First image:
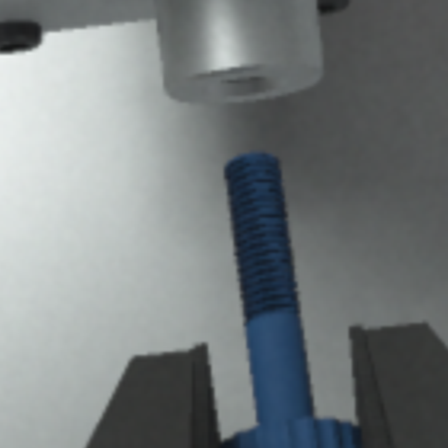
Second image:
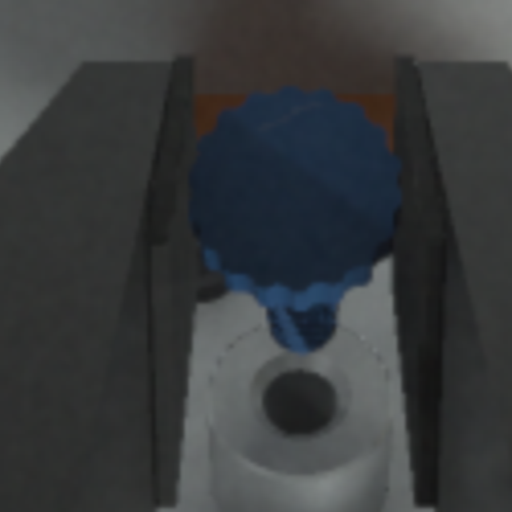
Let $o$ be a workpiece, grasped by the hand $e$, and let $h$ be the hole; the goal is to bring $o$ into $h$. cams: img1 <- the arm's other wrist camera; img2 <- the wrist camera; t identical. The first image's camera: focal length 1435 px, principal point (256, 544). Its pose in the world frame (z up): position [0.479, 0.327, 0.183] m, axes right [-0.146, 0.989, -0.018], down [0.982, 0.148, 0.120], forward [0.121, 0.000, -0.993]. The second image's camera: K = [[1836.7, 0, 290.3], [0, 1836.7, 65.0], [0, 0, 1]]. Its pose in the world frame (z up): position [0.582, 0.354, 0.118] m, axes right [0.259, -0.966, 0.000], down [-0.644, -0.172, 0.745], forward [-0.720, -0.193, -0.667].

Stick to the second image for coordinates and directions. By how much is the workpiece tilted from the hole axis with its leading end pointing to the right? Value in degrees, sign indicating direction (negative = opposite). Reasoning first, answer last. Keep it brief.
Leading end at (303, 320)
30 mm back along its center line: (295, 207)
If it were straight, that would be at (305, 81)
The difference has a component of 8.4 px to the left
At about 14.43 px/mm, that's 8.4 / 14.43 = 0.6 mm
Its back end leans asin(0.6 / 30) = 1° that way, so its leading end points to the right
Answer: 1
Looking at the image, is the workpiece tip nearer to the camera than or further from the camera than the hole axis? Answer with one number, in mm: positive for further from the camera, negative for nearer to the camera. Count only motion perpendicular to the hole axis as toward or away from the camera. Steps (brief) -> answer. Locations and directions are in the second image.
The second image: leading end at (303, 320), hole at (300, 394)
The first image: leading end at (251, 165), hole at (244, 87)
Let g be the gap along the axis, d the offset away from the second image's camera, and s the offset to the right in the second image
s ≈ 0.2 mm
In the second image it looks 6.1 mm out along the axis: 0.52 g + 0.85 d = 6.1
In the first image it looks 7.7 mm out along the axis: 0.98 g + 0.19 d = 7.7
Solving: g = 7.3 mm, d = 2.7 mm
Answer: 2.7
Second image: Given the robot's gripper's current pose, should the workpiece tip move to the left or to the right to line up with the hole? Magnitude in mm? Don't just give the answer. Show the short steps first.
Leading end at (303, 320), hole at (300, 394)
Gap along the axis ≈ 7.3 mm
Pushed straight in, it lands at (302, 367)
Its miss has a component of 2.0 px to the right
Scale that way ≈ 11.71 px/mm
Offset = 2.0 / 11.71 = 0.2 mm
Answer: left, 0.2 mm
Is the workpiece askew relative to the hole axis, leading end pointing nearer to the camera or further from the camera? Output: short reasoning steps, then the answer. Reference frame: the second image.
Leading end at (303, 320)
30 mm back along its center line: (295, 207)
If it were straight, that would be at (305, 81)
The difference has a component of 110.4 px nearer to the camera
At about 11.16 px/mm, that's 110.4 / 11.16 = 9.9 mm
Its back end leans asin(9.9 / 30) = 19° that way, so its leading end points further from the camera
Answer: further
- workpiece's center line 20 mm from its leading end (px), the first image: (276, 348)
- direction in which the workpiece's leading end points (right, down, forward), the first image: [-0.12, -0.97, 0.22]
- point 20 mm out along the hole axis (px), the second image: (301, 255)
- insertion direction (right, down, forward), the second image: [0.00, 0.67, 0.75]
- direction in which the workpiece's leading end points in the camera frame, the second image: [0.02, 0.38, 0.92]
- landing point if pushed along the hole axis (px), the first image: (243, 92)
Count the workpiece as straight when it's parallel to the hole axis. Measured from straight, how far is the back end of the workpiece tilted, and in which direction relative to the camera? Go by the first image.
19°, toward the camera
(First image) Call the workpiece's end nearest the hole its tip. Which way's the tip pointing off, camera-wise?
Away from the camera.
